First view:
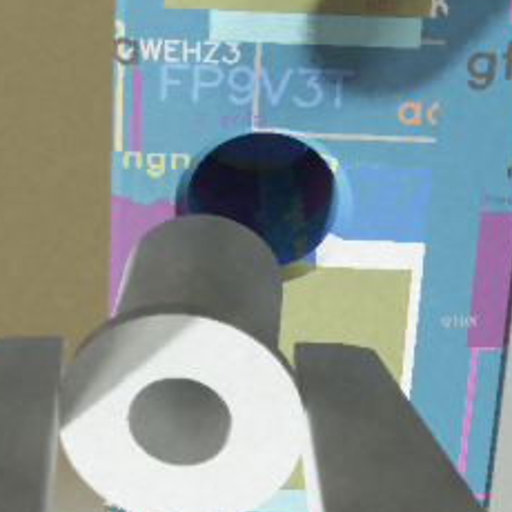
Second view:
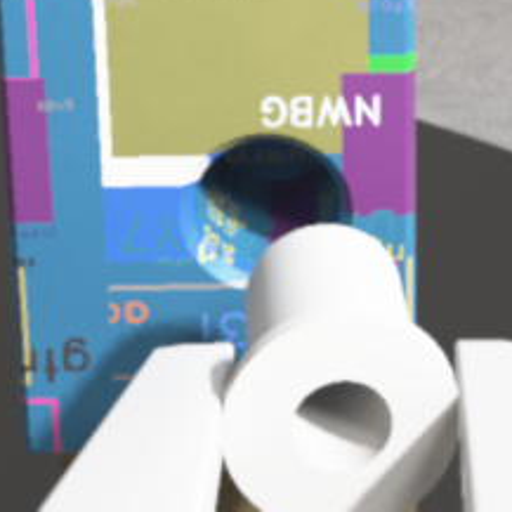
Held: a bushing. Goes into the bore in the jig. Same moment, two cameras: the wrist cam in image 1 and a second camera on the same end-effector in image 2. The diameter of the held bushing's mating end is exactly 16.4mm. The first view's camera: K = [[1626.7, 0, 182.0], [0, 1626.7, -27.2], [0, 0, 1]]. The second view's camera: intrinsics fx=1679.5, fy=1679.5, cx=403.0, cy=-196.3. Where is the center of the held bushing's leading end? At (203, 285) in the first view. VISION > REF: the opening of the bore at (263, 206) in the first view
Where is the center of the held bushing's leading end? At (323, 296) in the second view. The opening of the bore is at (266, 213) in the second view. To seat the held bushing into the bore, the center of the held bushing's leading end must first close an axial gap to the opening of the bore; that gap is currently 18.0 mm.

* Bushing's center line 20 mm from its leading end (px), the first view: (183, 400)
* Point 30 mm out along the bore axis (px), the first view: (274, 356)
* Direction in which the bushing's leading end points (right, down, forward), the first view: [0.10, -0.35, 0.93]
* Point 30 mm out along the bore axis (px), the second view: (252, 358)
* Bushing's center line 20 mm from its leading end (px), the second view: (339, 405)
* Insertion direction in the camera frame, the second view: [-0.03, -0.24, 0.97]
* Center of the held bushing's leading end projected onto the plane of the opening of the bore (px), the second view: (325, 215)
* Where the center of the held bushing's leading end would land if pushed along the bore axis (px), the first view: (203, 201)
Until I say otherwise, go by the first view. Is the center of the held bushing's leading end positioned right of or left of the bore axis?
Left
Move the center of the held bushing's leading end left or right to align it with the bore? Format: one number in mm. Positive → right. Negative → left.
+6.8
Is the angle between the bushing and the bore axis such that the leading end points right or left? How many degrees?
Right, 5°
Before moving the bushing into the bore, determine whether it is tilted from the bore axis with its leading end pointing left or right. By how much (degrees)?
Right, 5°
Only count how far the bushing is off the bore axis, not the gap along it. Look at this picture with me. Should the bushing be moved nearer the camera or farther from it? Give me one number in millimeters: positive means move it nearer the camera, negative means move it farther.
-0.9 mm
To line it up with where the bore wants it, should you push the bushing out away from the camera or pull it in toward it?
Push out
